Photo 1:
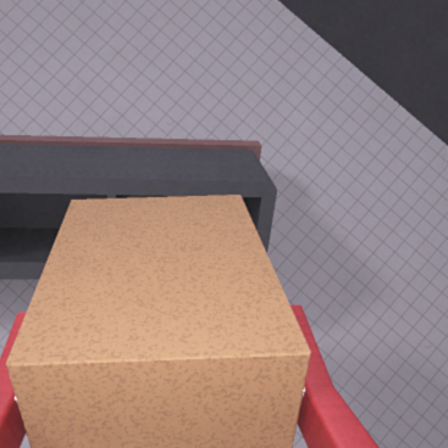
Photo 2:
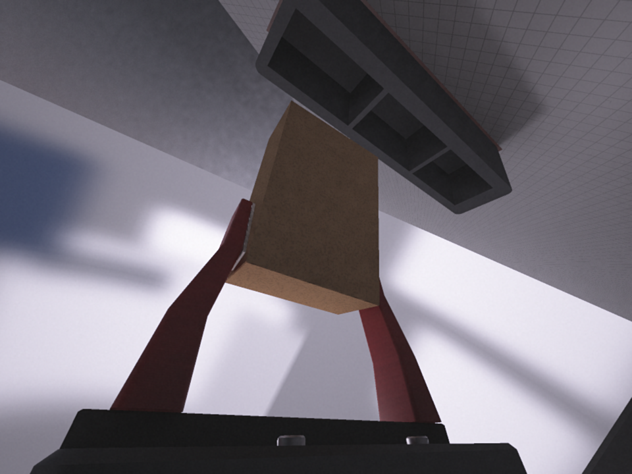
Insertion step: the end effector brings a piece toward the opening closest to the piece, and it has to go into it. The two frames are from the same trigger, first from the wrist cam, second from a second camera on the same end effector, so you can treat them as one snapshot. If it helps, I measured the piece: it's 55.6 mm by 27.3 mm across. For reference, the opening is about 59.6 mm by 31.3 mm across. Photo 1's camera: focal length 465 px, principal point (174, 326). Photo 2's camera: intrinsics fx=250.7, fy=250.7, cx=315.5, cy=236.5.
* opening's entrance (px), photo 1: (187, 231)
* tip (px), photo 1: (157, 235)
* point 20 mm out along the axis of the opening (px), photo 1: (190, 252)
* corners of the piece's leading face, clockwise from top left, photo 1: (71, 199), (240, 194), (235, 267), (82, 272)
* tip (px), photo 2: (324, 147)
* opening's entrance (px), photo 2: (326, 77)
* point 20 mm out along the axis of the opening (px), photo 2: (323, 98)
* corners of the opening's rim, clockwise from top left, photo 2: (295, 8), (384, 88), (348, 125), (267, 65)
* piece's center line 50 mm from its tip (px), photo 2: (313, 221)
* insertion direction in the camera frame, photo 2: [0.11, -0.86, 0.49]
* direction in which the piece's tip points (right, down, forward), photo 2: [0.12, -0.86, 0.50]
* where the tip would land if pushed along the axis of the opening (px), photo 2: (329, 109)
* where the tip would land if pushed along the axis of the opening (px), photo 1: (157, 199)
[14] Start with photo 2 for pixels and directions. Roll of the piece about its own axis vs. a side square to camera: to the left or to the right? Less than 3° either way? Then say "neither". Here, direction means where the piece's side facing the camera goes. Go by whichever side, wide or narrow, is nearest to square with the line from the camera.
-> right
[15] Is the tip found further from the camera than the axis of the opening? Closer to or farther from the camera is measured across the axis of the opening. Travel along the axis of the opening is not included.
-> yes
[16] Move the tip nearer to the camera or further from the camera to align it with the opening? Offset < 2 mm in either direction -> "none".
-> nearer
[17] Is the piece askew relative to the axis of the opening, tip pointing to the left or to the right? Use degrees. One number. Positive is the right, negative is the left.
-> 0
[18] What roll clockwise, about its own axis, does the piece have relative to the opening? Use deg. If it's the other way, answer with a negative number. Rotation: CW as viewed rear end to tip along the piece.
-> -3
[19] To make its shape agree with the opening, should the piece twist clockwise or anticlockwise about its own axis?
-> clockwise
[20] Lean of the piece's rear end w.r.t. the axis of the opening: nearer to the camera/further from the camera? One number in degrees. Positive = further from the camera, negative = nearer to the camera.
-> 0
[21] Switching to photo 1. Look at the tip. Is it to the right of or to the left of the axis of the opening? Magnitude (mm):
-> left, 11.4 mm
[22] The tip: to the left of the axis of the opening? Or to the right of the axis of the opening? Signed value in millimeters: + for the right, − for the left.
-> -11.4
